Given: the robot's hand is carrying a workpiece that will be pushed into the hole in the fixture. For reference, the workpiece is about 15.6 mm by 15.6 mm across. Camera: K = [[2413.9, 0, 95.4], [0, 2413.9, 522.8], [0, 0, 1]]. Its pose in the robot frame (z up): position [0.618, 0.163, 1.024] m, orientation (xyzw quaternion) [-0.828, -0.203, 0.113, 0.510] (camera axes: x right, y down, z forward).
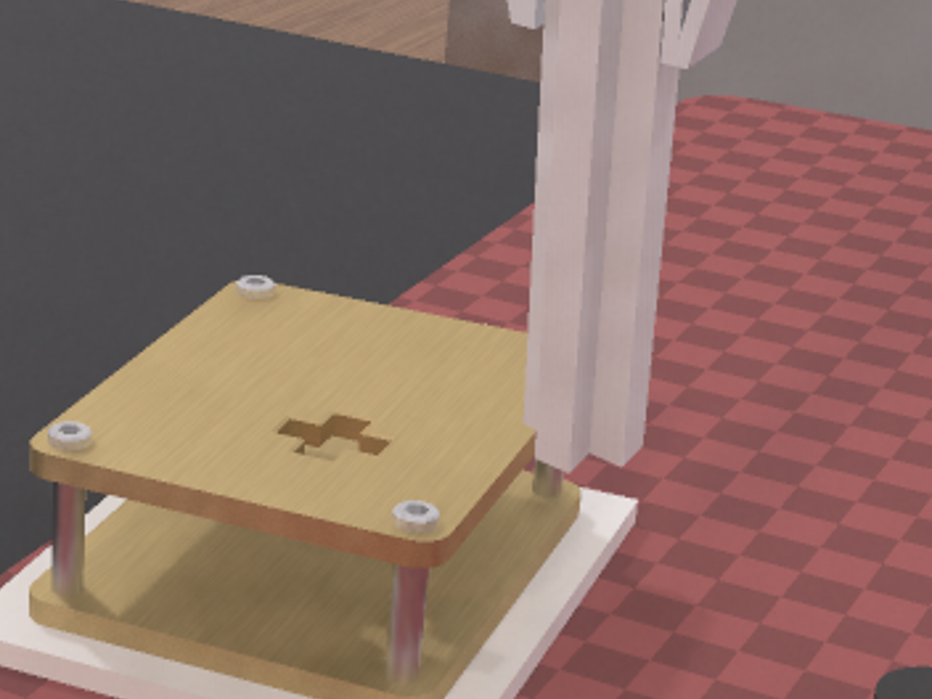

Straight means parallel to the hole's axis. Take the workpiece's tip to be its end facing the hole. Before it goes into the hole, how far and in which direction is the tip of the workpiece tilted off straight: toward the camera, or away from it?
17° away from the camera

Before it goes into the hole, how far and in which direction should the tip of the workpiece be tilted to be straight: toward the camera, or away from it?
17° toward the camera

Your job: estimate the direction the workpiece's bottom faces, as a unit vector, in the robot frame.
[-0.04, 0.29, -0.96]

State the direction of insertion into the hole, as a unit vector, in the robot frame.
[0.00, 0.00, -1.00]

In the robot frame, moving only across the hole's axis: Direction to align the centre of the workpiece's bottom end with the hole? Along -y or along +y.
+y

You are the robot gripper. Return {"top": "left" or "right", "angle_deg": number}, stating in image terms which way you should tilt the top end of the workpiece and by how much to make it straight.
{"top": "right", "angle_deg": 3}

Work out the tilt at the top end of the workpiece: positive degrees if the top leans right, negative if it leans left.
-3°

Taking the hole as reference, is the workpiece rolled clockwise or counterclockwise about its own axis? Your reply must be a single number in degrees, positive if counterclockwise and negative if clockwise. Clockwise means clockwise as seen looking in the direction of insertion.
-14

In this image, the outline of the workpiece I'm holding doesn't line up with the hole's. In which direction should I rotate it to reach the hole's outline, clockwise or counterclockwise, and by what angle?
Counterclockwise, 14°.

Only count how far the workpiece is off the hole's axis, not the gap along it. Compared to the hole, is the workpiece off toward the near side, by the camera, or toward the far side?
Toward the near side, 22.5 mm.

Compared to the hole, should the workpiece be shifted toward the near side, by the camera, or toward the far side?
Toward the far side, 22.5 mm.

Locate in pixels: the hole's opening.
(333, 434)

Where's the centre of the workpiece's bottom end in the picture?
(582, 438)

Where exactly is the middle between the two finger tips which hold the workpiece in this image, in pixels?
(614, 34)

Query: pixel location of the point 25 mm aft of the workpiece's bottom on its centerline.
(592, 294)

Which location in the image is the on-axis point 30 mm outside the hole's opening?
(346, 245)

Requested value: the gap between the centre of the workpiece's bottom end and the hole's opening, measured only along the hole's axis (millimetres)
13.1

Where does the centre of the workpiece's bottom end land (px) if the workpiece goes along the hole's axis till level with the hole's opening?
(571, 523)

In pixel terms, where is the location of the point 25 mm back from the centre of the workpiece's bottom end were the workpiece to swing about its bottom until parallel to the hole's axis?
(603, 267)

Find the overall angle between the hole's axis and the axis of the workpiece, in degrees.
17
